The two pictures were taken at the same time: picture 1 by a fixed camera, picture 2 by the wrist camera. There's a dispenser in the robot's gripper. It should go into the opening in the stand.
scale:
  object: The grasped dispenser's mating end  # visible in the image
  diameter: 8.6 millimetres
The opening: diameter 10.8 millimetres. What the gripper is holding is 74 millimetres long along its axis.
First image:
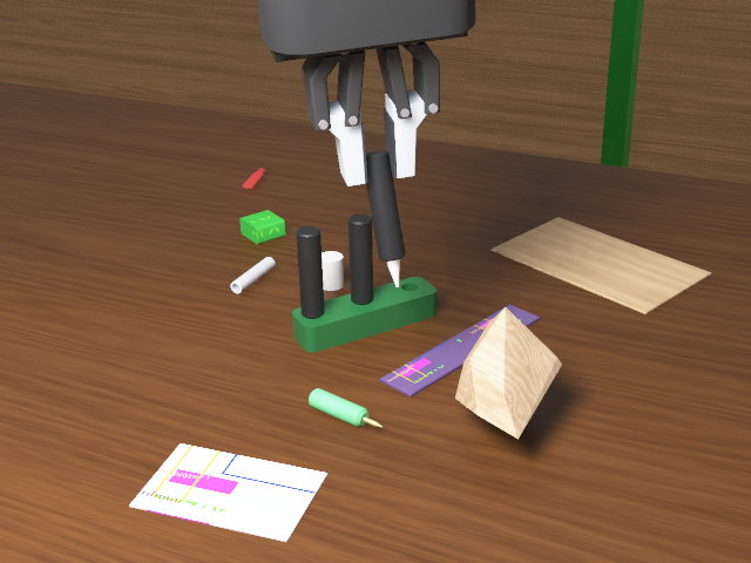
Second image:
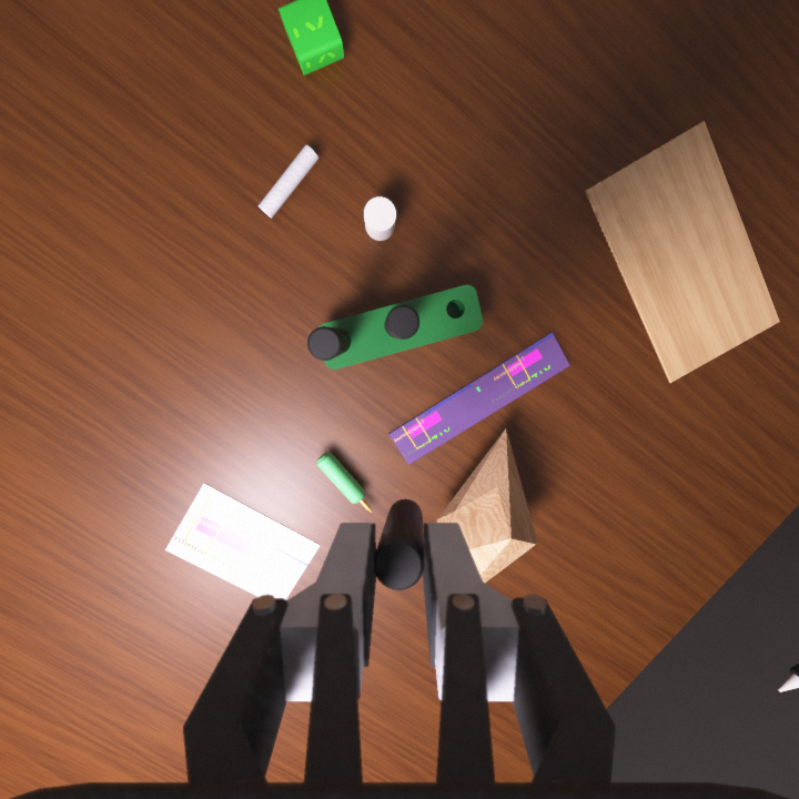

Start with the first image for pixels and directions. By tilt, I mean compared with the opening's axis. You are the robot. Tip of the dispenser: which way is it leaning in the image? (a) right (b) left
a
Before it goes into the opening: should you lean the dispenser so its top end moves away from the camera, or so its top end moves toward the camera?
toward
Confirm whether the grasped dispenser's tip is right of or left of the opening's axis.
left
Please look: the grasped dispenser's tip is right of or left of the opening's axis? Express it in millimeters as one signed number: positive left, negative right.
7
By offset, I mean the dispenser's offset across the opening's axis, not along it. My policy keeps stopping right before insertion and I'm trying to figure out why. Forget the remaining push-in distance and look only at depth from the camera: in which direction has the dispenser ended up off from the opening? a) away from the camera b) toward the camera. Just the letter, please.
b
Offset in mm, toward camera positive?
100 mm
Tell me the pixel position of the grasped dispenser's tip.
[397, 286]
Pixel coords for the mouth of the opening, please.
[409, 287]
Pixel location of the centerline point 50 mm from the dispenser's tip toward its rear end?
[382, 198]
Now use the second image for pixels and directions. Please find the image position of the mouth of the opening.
[455, 309]
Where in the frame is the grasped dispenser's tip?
[406, 507]
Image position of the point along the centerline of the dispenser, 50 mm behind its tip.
[402, 539]
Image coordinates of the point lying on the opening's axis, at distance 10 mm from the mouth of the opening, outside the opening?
[459, 307]
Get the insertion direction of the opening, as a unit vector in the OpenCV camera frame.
[-0.05, -0.17, 0.98]
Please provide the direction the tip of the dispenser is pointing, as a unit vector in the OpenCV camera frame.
[0.05, 0.06, 1.00]
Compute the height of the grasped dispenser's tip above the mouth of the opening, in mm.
54 mm
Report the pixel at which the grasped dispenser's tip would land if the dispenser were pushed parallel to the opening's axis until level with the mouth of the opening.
[400, 468]
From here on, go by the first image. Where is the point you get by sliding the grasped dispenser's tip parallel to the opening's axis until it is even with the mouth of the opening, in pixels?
[398, 370]
